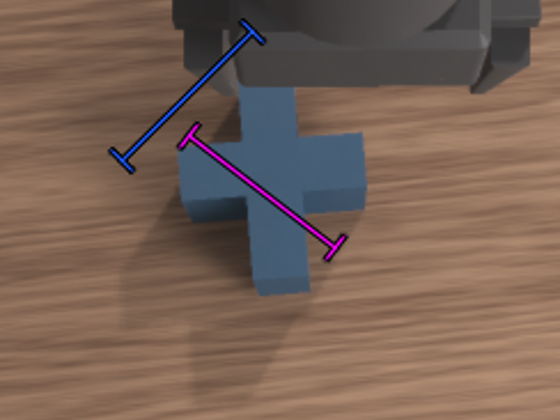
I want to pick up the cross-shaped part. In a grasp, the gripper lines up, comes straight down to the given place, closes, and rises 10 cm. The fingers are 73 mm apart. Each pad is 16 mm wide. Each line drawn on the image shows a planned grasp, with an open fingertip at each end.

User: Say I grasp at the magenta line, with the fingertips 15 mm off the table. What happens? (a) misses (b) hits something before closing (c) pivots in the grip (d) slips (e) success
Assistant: e
